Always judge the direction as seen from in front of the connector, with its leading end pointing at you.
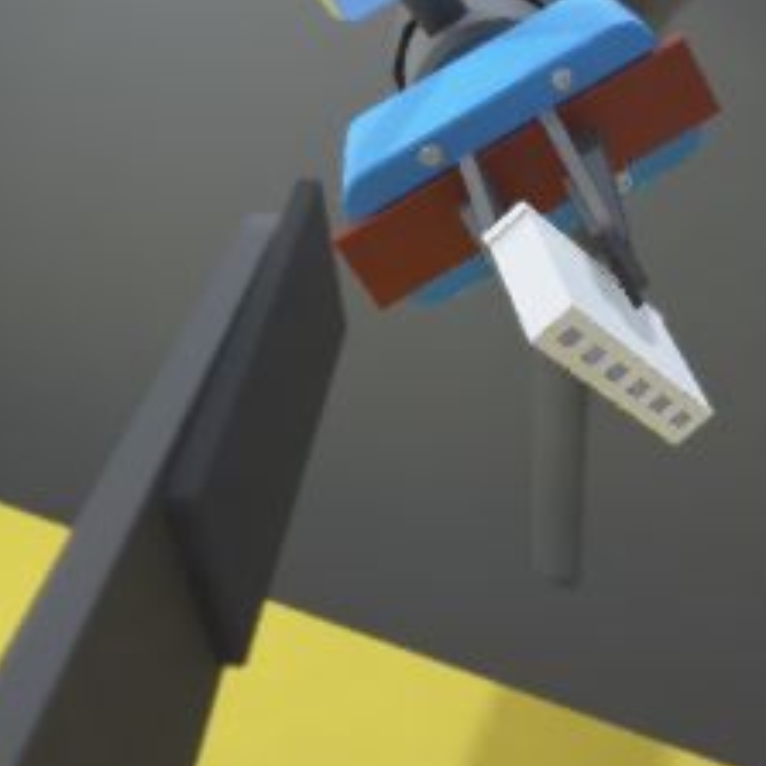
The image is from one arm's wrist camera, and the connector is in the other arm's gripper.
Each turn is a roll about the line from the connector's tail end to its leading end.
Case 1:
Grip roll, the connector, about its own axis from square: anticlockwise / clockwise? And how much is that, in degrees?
anticlockwise, 14°
